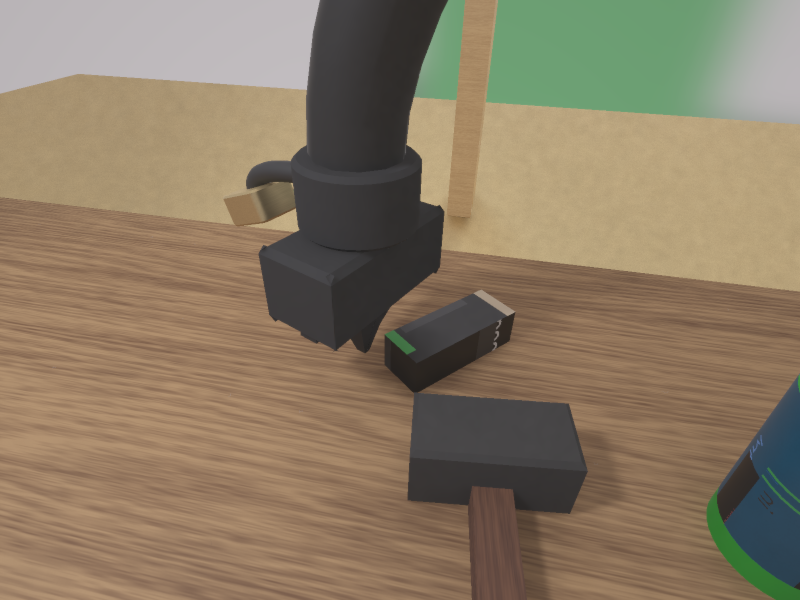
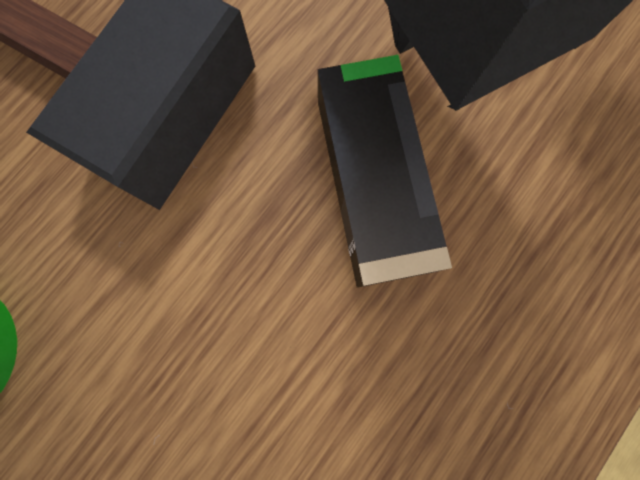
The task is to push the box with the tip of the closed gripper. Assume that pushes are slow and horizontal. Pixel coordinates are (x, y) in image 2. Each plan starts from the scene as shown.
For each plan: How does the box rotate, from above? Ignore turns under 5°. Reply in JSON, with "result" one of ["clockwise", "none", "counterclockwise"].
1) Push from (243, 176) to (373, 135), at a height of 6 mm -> {"result": "clockwise"}
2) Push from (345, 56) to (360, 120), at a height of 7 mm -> {"result": "none"}
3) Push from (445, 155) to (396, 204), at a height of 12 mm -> {"result": "clockwise"}
